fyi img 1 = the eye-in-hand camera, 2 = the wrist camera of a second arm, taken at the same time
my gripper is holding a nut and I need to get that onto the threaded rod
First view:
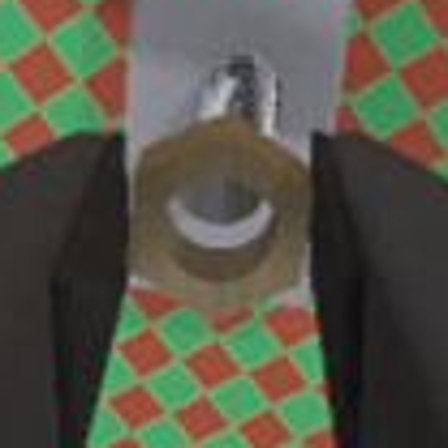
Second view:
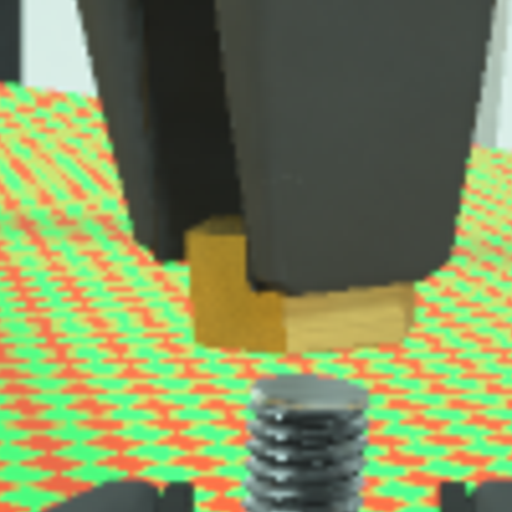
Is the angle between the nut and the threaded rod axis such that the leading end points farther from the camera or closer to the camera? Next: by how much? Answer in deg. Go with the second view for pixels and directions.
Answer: 1.8° closer
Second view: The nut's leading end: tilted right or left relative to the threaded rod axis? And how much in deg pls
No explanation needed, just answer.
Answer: 6.2° right
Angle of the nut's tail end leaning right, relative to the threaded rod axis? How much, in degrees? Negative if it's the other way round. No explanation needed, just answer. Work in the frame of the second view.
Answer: -6.2
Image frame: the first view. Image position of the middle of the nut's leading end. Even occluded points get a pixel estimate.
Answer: (220, 199)
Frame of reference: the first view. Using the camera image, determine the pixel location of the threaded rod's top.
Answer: (219, 184)
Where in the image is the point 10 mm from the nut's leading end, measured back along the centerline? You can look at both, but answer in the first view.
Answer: (218, 230)
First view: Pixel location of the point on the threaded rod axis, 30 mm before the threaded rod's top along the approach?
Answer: (188, 308)
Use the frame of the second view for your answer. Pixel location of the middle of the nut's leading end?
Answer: (308, 334)
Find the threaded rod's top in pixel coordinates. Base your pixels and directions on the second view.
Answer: (310, 387)
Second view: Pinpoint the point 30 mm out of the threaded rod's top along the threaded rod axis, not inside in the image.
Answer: (331, 53)
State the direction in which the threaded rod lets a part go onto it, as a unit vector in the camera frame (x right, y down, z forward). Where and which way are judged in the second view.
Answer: [-0.07, 0.93, 0.35]
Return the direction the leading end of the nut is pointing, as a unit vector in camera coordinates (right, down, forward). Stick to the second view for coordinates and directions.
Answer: [0.04, 0.95, 0.32]
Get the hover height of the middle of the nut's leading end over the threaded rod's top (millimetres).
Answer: 5
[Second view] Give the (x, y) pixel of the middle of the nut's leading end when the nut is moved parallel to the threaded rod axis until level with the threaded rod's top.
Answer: (305, 386)
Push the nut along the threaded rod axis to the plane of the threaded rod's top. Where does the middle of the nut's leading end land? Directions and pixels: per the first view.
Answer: (224, 183)
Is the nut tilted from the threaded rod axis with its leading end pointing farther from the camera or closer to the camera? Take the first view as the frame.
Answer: farther
